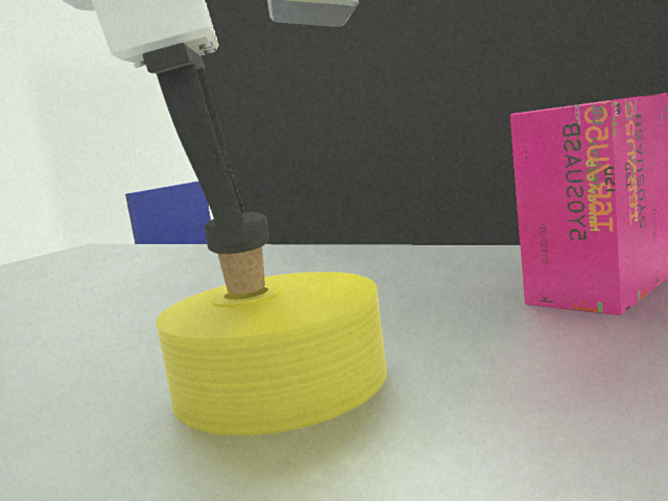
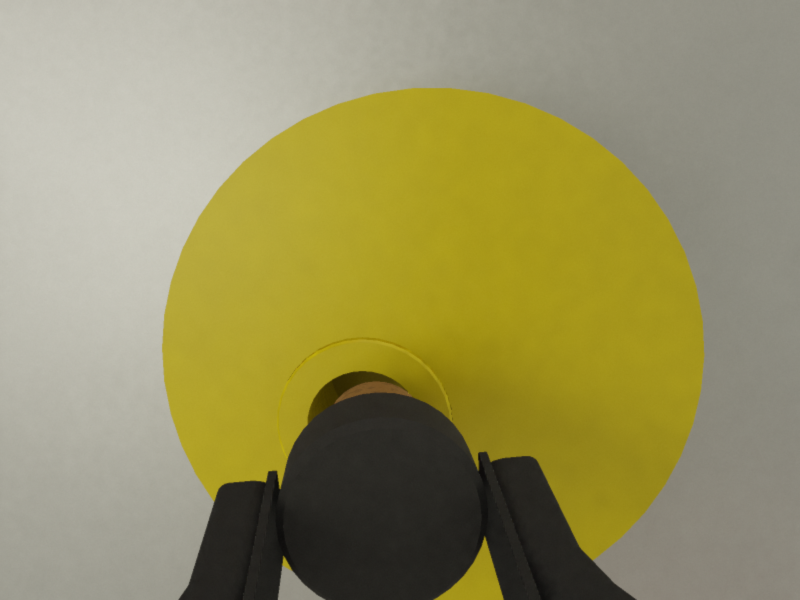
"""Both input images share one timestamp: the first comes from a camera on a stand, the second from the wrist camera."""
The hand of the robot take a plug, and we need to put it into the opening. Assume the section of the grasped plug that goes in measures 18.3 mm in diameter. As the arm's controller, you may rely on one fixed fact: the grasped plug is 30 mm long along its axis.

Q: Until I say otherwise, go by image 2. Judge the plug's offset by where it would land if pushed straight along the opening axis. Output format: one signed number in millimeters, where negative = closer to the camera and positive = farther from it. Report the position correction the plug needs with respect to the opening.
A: 1.2
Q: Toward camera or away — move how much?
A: 1.2 mm away from the camera.
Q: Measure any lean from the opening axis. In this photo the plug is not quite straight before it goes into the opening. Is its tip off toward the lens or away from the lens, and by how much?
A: Away from the lens, 2°
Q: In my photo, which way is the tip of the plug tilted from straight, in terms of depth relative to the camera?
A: Away from the camera
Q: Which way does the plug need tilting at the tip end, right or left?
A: Right
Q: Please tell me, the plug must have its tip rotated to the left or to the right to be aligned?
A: To the right.
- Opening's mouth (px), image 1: (246, 292)
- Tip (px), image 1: (246, 287)
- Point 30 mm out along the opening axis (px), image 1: (234, 224)
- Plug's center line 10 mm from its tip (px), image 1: (242, 264)
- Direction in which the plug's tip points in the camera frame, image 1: [0.12, 0.95, 0.28]
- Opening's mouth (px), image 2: (363, 425)
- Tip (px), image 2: (375, 428)
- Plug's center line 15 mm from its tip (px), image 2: (378, 468)
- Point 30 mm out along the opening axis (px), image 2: (341, 517)
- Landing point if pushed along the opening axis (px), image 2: (377, 422)
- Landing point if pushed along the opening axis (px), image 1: (247, 293)
